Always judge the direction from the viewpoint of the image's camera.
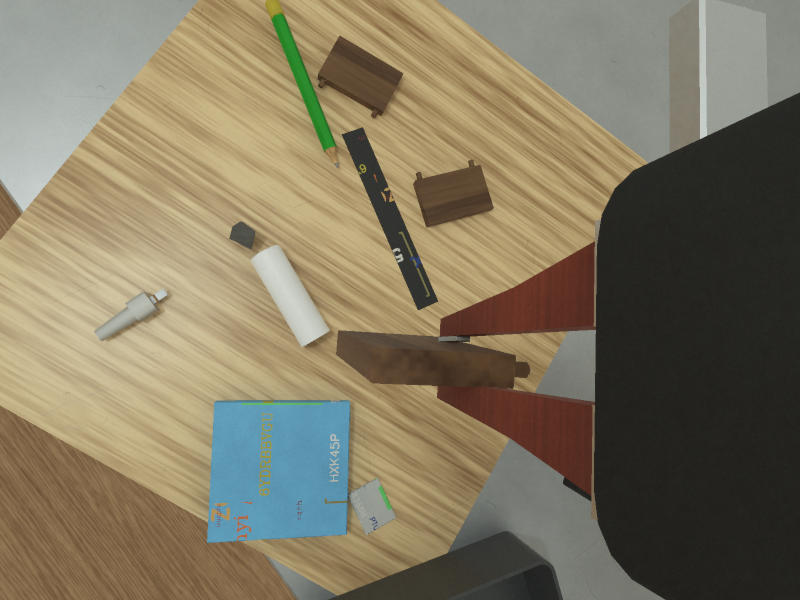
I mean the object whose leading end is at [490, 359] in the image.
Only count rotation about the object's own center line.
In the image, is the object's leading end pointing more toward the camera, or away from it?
away
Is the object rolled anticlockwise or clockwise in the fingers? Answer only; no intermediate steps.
clockwise
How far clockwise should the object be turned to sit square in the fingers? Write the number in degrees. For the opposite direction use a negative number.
-6
